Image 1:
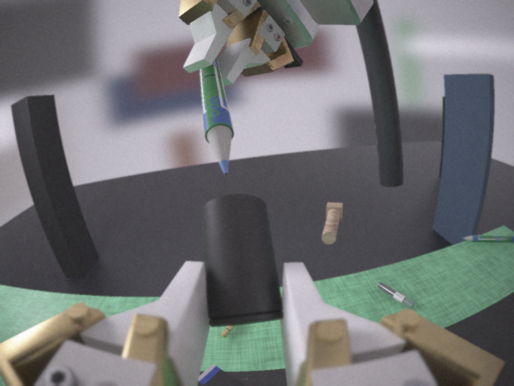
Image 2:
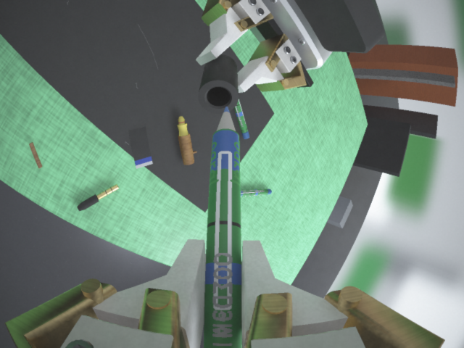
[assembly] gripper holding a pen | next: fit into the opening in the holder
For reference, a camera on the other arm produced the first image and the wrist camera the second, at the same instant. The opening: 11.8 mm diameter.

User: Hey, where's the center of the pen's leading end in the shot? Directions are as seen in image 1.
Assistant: [226, 173]

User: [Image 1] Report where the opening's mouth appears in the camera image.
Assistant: [234, 210]

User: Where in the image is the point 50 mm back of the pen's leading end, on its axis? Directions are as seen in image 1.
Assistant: [212, 90]

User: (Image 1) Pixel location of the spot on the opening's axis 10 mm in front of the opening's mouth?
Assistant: [231, 183]

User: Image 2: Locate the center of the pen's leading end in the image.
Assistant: [226, 107]

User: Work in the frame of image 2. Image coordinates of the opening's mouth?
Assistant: [218, 97]

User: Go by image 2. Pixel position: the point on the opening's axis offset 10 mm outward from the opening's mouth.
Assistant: [217, 109]

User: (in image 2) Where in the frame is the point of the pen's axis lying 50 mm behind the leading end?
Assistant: [224, 211]

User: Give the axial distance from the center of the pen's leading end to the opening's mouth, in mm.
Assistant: 11 mm

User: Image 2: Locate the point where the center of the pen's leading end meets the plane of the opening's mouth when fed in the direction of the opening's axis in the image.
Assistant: [227, 94]

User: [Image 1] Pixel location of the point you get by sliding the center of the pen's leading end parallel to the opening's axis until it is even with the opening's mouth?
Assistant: [228, 204]

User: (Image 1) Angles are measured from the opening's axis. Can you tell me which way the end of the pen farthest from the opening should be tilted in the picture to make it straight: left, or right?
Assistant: Right

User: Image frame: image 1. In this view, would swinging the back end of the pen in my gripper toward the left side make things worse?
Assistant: Yes

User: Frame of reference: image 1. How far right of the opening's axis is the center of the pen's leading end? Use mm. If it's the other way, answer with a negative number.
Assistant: -2

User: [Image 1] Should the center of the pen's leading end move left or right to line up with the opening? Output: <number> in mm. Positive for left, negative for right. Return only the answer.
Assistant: -2

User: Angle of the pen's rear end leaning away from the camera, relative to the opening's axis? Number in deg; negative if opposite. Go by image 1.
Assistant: 4

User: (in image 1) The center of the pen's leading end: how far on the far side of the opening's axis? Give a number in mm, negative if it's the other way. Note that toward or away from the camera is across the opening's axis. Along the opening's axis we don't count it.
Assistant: -4

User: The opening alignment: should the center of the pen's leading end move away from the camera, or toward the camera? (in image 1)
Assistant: away

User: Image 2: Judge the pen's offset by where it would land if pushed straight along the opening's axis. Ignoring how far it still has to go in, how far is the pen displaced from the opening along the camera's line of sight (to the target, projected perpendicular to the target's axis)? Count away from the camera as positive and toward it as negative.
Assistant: -2 mm

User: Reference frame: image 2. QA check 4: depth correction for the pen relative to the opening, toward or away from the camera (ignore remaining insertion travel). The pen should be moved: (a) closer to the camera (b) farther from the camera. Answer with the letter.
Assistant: b
